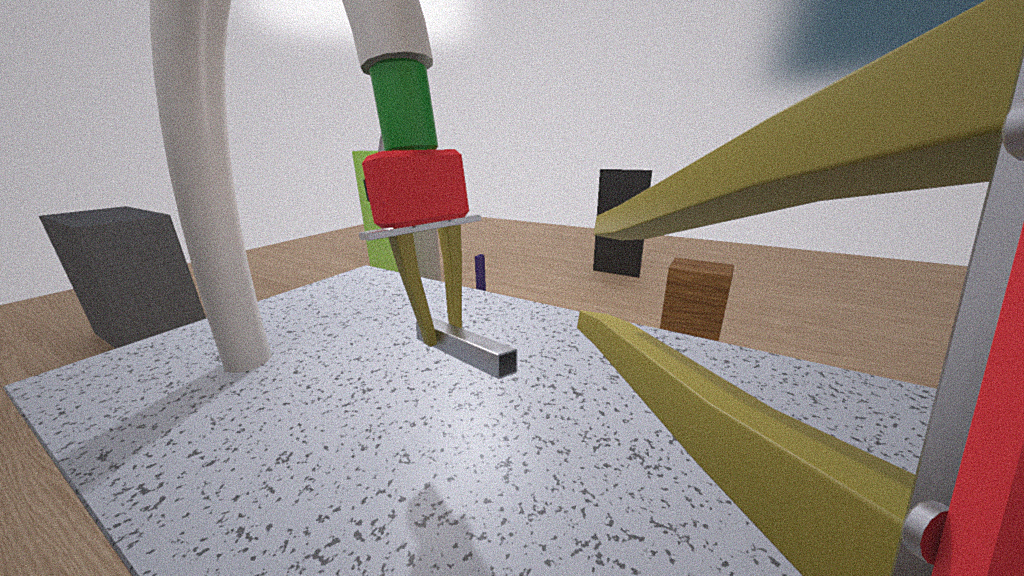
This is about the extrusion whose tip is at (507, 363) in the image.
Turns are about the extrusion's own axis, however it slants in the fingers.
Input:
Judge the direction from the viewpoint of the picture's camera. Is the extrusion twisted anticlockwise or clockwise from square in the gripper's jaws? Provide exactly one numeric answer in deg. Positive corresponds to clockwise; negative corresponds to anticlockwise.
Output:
8
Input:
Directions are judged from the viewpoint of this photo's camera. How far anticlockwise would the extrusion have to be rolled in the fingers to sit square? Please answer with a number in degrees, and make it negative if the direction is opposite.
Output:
8
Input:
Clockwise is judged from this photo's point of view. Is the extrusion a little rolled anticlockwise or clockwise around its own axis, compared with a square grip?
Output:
Clockwise
